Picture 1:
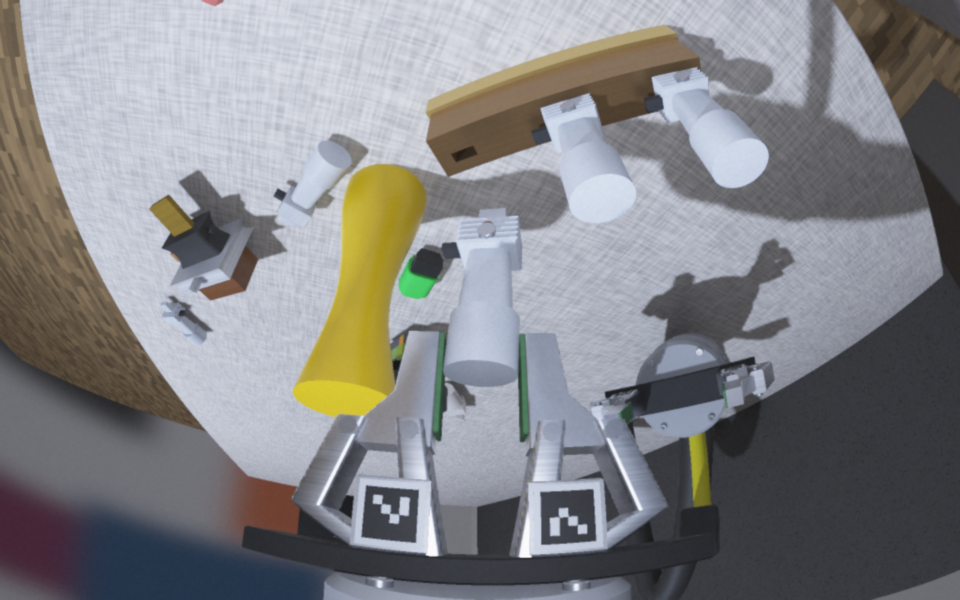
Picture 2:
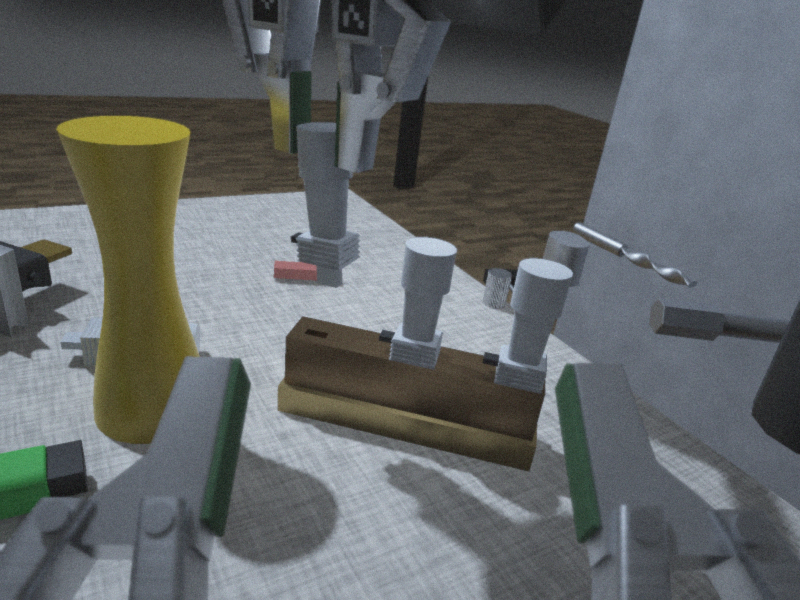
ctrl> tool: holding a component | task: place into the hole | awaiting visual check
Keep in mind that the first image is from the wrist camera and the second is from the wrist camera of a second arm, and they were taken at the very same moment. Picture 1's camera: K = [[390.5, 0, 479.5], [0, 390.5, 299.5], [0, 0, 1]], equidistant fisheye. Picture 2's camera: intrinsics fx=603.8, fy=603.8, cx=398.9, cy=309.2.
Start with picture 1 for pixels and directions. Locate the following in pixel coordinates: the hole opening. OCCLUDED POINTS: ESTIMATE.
(464, 154)
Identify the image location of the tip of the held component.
(493, 212)
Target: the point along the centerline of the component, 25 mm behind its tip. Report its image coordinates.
(489, 268)
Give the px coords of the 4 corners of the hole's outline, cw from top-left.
(450, 153), (473, 145), (477, 154), (455, 162)
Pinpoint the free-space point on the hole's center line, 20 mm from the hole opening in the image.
(463, 183)
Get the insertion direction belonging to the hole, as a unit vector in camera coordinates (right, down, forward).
[-0.01, -0.81, 0.59]
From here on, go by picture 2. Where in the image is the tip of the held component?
(329, 284)
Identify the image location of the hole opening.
(316, 333)
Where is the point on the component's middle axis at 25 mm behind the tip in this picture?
(327, 223)
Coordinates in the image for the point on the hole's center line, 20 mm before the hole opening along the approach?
(318, 292)
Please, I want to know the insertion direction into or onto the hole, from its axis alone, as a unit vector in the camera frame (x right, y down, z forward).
[-0.11, 0.88, 0.47]
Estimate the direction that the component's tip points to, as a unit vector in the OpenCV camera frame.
[-0.02, 0.89, 0.45]
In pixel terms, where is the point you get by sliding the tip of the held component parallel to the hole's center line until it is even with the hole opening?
(325, 347)
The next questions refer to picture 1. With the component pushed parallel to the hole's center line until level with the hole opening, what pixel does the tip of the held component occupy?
(490, 165)
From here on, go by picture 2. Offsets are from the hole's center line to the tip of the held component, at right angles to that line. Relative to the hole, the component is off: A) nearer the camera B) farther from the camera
A
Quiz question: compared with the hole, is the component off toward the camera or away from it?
Toward it
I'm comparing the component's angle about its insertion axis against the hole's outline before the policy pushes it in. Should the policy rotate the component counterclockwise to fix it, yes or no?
Yes.
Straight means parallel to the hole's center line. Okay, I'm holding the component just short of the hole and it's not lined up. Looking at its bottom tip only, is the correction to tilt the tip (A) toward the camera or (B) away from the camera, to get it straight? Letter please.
B
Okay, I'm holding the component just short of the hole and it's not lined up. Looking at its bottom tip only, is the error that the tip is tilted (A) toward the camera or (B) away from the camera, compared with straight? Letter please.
A
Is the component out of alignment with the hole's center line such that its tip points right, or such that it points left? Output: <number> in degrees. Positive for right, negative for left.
+5
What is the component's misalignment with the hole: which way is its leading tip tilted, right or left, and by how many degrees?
Right, 5 degrees
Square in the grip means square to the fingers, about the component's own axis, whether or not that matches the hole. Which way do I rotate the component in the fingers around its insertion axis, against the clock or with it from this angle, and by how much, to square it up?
With the clock, 10°
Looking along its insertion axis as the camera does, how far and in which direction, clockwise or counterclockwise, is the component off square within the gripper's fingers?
It's 10° counterclockwise off square in the fingers.
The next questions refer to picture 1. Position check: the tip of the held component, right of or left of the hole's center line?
right
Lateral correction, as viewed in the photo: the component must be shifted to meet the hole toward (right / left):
Left
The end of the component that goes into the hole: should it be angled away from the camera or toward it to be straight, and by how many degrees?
Away from the camera, 2°
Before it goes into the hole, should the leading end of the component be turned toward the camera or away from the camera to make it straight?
away
